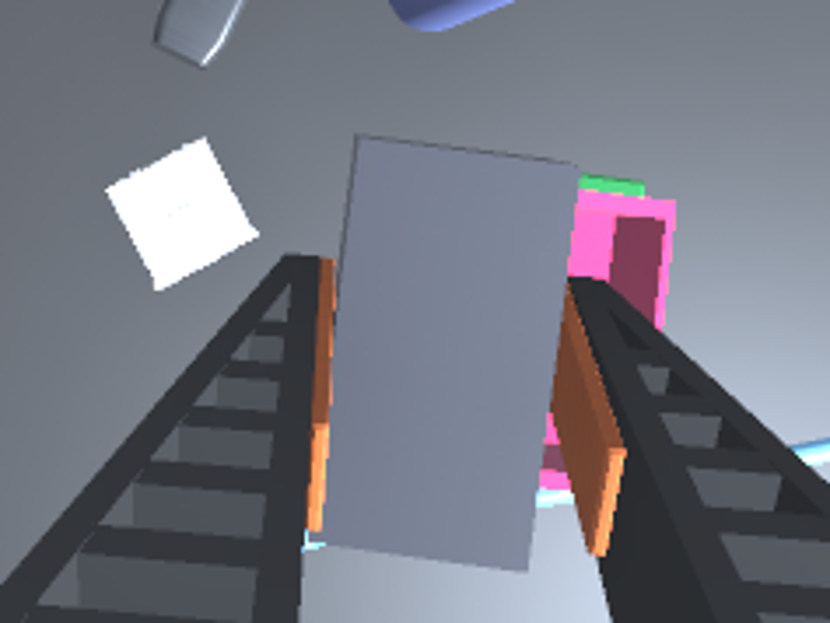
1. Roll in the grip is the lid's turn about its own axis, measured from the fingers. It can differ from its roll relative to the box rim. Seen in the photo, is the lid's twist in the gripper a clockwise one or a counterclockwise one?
It's a clockwise twist.

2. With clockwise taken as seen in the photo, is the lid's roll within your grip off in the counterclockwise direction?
No

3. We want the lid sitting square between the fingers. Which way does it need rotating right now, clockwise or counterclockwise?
It needs rotating counterclockwise, by 3.1°.

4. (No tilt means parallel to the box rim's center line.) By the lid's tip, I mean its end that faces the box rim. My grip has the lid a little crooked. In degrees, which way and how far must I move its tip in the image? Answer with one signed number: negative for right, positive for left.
4.9°

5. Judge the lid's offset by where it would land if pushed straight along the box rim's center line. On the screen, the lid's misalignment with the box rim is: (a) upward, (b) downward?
(a) upward

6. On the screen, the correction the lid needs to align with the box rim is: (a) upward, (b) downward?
(b) downward

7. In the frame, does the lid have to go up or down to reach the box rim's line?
It has to go down in the frame.

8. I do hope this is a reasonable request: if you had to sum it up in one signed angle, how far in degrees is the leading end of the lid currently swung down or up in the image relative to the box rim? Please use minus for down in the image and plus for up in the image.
+4.1°

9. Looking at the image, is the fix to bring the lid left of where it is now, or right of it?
The fix is to bring it right.
